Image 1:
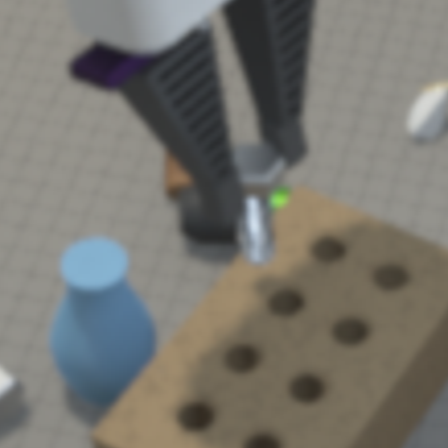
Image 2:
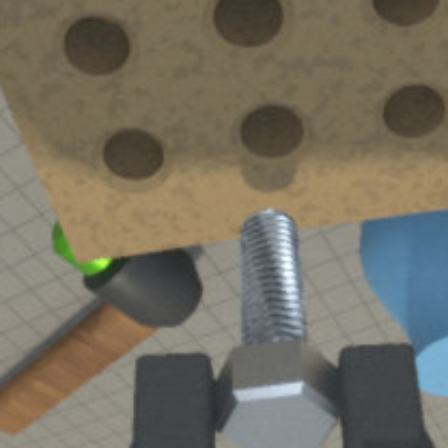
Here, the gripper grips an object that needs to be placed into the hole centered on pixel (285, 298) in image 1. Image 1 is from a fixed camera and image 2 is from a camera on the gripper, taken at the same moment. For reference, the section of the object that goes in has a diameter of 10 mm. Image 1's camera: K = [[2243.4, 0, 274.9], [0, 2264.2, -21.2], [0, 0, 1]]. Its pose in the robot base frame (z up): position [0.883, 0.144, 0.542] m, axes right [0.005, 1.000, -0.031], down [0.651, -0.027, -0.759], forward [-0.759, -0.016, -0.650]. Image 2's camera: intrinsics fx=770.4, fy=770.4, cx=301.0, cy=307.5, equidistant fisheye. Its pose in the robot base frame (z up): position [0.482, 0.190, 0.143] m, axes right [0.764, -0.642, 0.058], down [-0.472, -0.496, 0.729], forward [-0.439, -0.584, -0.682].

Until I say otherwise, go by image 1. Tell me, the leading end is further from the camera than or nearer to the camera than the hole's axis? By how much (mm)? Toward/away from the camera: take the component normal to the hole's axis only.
8 mm further
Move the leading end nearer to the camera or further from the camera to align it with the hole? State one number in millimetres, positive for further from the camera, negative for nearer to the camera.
-8
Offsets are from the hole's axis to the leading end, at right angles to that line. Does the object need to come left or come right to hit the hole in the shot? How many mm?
Right, 7 mm
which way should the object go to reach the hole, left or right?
right
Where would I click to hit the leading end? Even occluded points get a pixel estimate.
[258, 253]
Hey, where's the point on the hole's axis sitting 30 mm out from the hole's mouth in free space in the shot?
[282, 229]
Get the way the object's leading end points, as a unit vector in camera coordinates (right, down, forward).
[0.03, 0.76, 0.65]
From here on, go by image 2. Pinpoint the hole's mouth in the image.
[272, 137]
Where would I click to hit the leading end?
[269, 230]
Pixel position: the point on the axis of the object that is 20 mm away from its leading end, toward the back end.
[273, 319]
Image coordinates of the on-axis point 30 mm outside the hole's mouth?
[278, 259]
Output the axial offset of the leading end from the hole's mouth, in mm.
11
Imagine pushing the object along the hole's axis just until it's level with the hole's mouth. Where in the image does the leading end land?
[267, 188]
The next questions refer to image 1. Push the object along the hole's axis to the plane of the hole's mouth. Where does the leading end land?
[259, 279]
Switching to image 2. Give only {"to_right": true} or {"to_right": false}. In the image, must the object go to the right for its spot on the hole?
{"to_right": true}
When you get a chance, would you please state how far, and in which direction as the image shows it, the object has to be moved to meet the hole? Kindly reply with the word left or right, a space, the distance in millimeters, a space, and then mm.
right 1 mm
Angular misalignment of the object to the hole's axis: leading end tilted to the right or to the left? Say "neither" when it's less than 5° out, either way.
neither
